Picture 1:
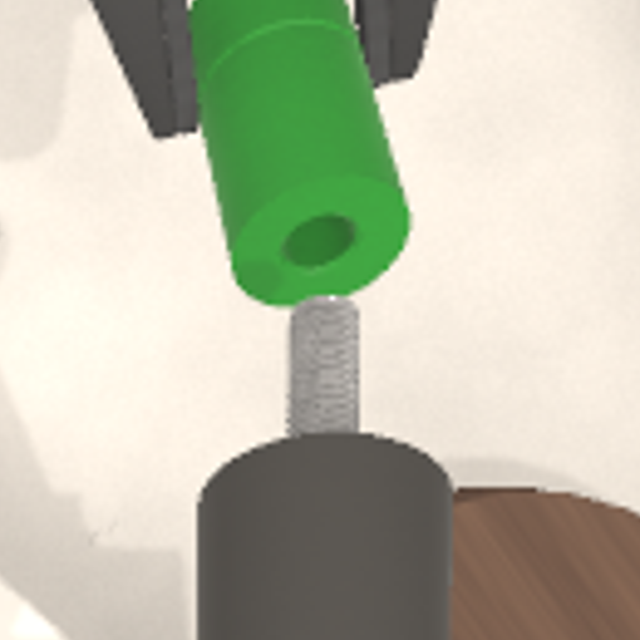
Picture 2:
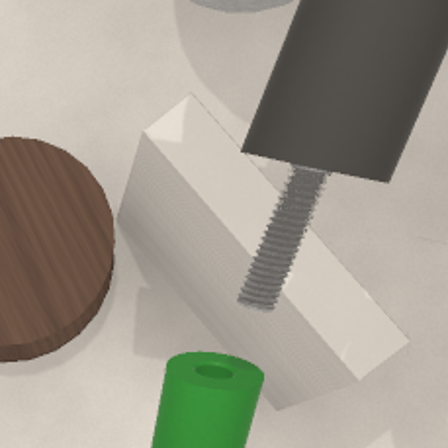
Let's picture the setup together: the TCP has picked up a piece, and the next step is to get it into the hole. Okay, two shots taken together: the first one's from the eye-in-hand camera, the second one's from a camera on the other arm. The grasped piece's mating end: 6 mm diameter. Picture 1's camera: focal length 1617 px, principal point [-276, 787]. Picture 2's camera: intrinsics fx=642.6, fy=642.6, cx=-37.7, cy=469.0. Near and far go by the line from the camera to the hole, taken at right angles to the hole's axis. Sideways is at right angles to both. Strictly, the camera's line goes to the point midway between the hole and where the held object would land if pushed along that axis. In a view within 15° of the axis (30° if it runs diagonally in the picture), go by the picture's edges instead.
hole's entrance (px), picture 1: [319, 245]
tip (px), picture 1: [323, 315]
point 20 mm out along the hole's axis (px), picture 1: [360, 405]
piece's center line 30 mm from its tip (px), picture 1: [321, 605]
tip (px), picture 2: [254, 306]
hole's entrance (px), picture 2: [214, 369]
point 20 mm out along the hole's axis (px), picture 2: [241, 252]
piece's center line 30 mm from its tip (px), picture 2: [344, 88]
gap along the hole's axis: 12.9 mm
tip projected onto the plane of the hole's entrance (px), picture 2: [235, 380]
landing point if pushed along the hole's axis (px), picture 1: [298, 213]

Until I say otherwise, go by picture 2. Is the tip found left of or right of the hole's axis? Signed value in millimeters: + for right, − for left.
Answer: 3.7

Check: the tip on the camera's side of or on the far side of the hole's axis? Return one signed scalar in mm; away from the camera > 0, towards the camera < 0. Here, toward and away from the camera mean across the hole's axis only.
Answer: -3.4

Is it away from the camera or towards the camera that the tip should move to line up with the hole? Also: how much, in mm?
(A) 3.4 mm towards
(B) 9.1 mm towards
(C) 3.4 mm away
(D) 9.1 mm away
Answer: C

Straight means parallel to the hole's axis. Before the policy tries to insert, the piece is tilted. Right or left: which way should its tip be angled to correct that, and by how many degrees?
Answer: Right, 8 degrees

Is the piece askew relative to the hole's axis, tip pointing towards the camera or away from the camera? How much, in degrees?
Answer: towards, 6°

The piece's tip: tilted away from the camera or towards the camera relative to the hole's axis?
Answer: towards
